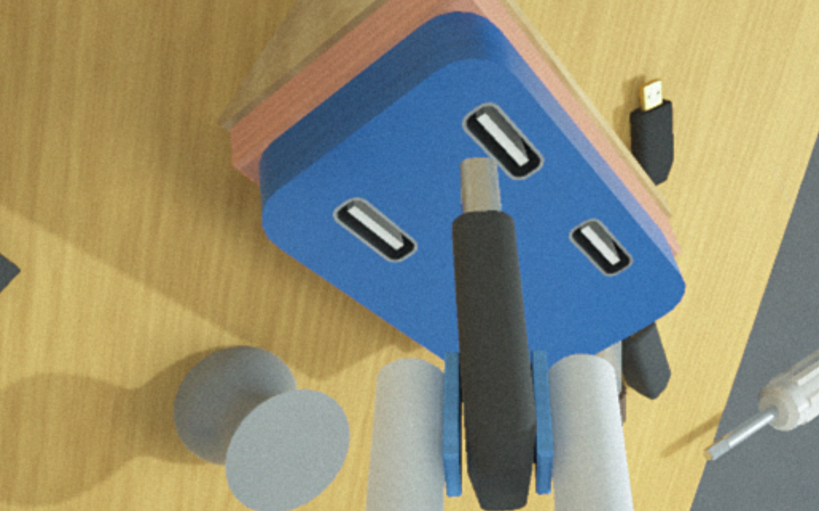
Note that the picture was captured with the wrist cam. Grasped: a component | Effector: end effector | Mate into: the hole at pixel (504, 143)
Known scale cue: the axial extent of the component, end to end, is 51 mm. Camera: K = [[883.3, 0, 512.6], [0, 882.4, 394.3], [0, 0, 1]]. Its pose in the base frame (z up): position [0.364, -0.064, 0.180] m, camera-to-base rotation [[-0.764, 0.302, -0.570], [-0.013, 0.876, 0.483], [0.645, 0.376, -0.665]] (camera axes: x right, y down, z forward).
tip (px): [478, 197]
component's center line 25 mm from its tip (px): [489, 327]
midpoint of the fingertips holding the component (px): [495, 372]
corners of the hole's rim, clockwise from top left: [461, 121], [489, 101], [544, 162], [517, 181]
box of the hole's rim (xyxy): [461, 101, 544, 181]
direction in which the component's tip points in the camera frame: [-0.08, -0.87, 0.49]
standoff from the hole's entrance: 22.3 mm
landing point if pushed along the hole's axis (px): [455, 110]
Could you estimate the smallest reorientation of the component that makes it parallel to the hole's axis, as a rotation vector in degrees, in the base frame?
[7, -6, 0]
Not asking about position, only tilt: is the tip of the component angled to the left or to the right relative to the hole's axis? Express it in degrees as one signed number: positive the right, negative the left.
8
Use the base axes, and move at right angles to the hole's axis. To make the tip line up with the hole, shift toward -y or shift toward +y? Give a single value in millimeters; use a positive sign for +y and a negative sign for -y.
6.6
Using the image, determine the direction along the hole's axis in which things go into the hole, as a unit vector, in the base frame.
[-0.41, -0.43, -0.81]
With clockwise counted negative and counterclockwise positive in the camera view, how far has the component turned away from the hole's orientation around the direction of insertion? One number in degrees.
-34°
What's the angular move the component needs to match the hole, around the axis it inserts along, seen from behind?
34 degrees counterclockwise
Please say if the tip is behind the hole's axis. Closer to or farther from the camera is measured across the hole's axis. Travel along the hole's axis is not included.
no
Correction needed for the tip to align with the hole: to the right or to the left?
right
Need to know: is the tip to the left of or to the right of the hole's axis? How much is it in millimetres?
6.8 mm left
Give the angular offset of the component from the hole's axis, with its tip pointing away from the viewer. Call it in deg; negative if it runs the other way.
-4
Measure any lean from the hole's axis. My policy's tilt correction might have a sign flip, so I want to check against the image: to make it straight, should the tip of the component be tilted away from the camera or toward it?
The tip should be tilted away from the camera.
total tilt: 9°
